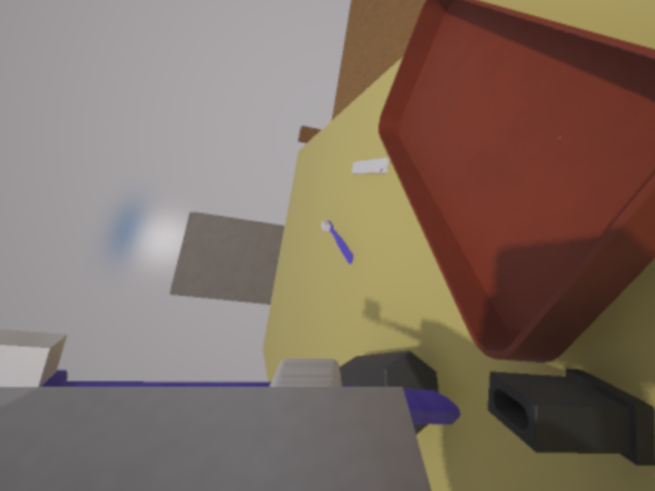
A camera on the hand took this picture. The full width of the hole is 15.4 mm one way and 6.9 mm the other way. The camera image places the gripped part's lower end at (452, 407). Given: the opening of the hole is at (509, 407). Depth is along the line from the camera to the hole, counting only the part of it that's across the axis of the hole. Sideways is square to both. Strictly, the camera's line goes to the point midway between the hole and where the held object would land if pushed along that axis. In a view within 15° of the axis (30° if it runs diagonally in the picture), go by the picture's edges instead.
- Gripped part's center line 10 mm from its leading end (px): (424, 406)
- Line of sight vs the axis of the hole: 51 degrees
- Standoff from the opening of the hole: 19.2 mm
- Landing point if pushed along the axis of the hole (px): (504, 409)
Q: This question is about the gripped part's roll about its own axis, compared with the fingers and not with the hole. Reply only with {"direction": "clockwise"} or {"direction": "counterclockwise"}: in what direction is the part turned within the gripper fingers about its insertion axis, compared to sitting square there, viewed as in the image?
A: {"direction": "counterclockwise"}
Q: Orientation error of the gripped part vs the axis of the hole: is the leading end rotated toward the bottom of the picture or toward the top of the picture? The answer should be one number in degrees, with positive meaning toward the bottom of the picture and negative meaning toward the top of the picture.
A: 0
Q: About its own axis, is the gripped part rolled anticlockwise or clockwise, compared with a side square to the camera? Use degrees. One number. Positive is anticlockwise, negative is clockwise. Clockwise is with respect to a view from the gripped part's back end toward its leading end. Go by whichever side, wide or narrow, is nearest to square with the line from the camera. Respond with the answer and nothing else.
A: -26
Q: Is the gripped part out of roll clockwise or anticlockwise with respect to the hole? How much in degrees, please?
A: 0 degrees
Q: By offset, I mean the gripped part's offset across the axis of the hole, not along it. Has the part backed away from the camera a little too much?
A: Yes
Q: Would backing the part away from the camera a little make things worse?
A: Yes
